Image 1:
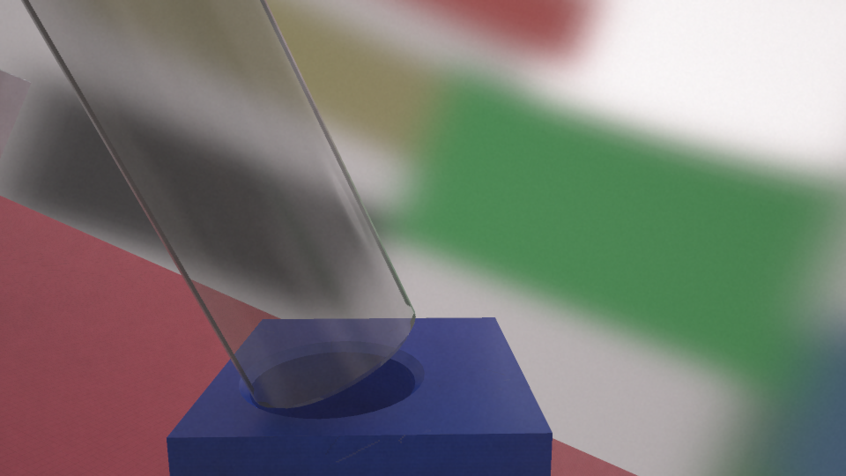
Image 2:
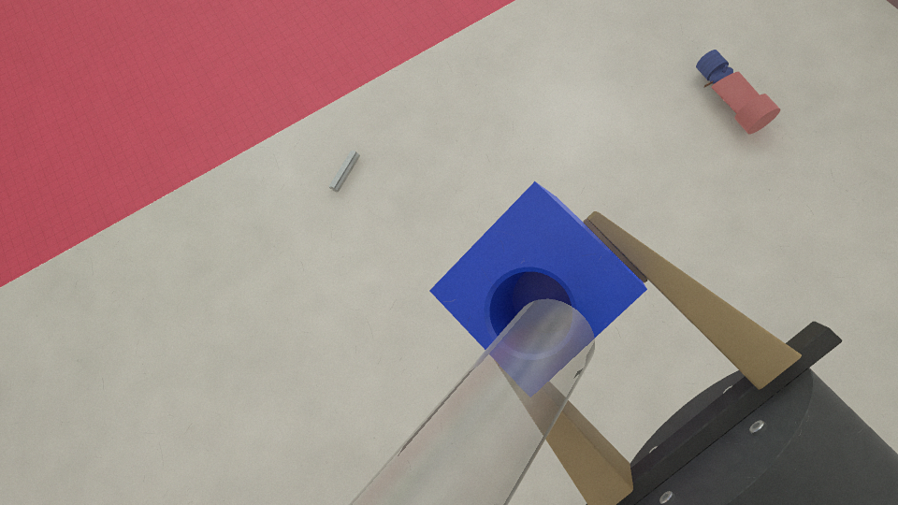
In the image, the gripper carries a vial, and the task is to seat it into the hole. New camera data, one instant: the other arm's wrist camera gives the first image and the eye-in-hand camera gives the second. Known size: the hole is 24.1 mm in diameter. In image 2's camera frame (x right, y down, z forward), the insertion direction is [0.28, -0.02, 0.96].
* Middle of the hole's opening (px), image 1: (333, 373)
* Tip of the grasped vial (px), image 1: (338, 356)
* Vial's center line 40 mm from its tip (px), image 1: (182, 60)
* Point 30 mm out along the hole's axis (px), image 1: (327, 169)
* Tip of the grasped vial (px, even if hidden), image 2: (554, 335)
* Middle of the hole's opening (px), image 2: (529, 313)
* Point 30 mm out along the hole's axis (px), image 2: (511, 328)
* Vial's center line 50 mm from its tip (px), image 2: (473, 448)
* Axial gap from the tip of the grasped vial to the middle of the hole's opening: 6.4 mm
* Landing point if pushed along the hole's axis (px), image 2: (557, 331)
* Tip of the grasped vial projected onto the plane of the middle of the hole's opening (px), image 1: (340, 402)
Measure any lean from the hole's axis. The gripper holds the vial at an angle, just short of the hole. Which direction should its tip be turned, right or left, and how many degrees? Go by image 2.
Left, 14 degrees
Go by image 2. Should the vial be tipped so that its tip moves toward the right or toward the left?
Its tip should move toward the left.
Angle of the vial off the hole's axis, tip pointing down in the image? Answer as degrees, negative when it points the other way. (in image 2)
-20
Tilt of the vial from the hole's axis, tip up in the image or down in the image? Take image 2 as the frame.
Up
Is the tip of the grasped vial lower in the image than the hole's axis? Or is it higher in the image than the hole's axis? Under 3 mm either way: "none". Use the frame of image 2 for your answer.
Lower
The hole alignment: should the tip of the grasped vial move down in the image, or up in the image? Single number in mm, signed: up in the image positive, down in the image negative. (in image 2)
5.0
